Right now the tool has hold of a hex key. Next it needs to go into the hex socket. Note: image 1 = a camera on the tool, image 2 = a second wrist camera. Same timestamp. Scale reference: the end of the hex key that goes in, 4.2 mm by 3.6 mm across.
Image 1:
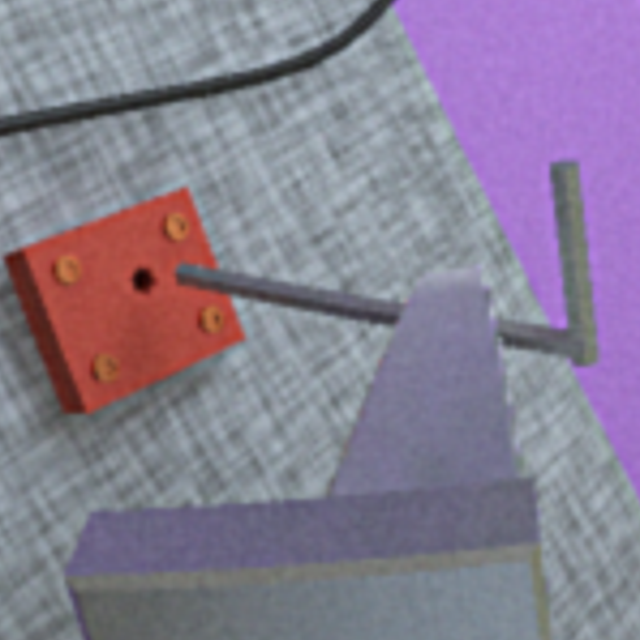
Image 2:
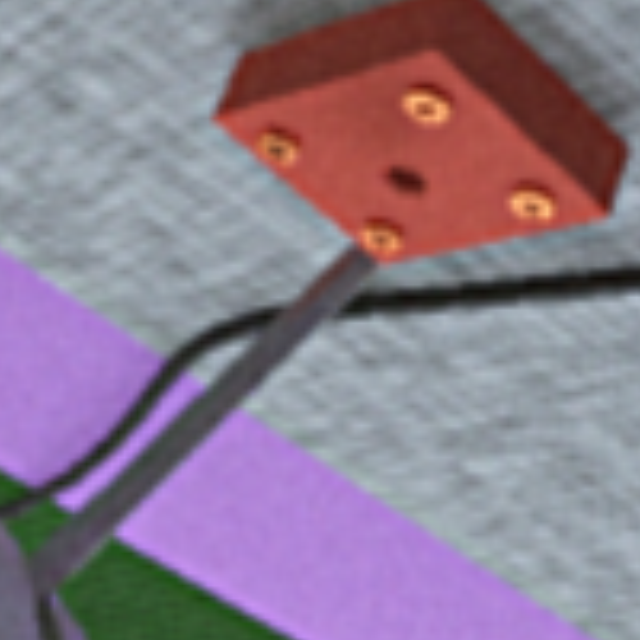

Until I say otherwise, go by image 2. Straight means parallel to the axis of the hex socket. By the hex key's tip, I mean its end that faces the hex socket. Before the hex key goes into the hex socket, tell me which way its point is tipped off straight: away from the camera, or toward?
Away
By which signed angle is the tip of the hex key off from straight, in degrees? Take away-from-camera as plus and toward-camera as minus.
+4°
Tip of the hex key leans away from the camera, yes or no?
Yes
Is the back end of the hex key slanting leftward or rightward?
It slants leftward.
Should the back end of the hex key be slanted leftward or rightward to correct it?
It should be slanted rightward.
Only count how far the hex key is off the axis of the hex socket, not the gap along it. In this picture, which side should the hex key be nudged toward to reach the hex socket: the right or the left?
It should be nudged toward the right.
